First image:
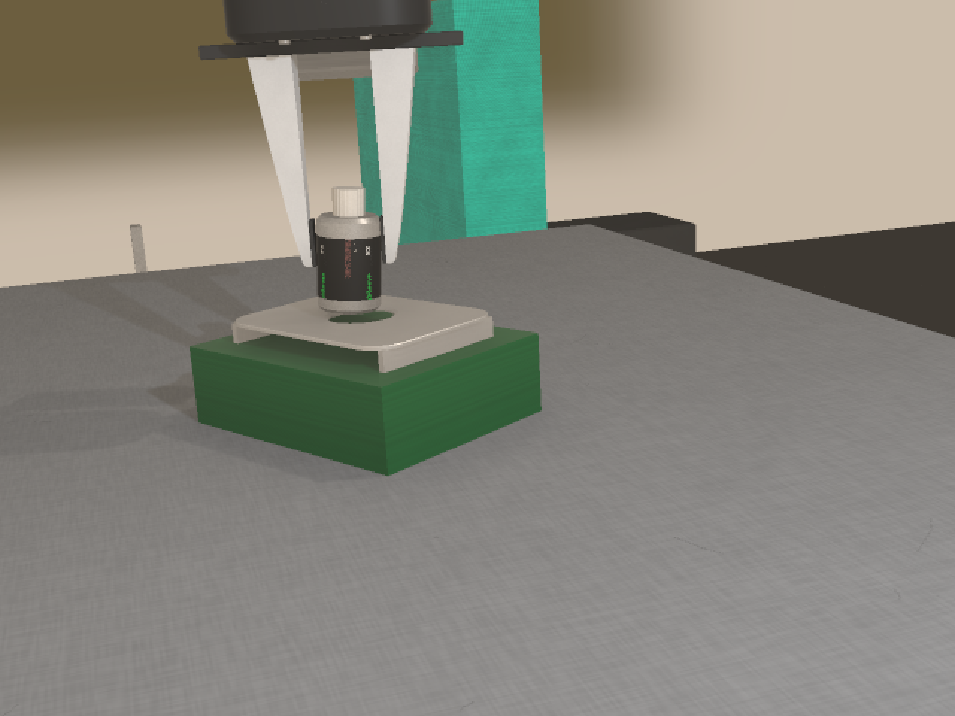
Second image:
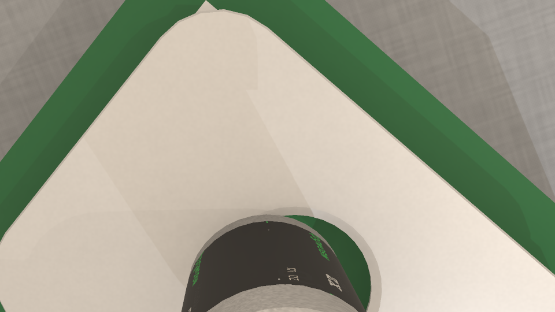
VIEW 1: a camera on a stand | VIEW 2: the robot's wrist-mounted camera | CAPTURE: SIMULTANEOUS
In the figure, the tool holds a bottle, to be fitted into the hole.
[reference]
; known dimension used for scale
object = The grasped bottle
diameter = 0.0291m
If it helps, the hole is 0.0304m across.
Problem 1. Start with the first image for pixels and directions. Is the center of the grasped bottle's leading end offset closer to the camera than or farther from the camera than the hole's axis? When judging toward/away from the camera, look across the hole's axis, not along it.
Farther

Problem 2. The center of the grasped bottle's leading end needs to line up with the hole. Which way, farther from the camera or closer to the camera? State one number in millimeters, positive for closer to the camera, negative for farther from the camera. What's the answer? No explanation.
3.0

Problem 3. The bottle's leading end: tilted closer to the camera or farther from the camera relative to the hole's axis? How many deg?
0.6° farther
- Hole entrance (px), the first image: [361, 314]
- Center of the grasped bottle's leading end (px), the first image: [349, 308]
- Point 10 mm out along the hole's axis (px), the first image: [359, 293]
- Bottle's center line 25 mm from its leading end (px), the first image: [349, 254]
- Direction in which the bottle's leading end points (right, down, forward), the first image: [-0.02, 0.96, 0.26]
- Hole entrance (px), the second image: [294, 291]
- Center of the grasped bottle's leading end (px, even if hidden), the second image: [265, 285]
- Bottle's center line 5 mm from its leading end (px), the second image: [267, 296]
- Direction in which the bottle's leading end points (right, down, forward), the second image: [-0.08, -0.16, 0.98]
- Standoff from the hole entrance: 2.6 mm
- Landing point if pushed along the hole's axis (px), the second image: [265, 280]
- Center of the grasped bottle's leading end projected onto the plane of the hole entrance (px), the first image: [349, 313]

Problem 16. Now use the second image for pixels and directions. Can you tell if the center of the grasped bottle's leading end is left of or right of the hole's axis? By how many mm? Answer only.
5.6 mm left

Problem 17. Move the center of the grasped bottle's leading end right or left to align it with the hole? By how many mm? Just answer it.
5.6 mm right
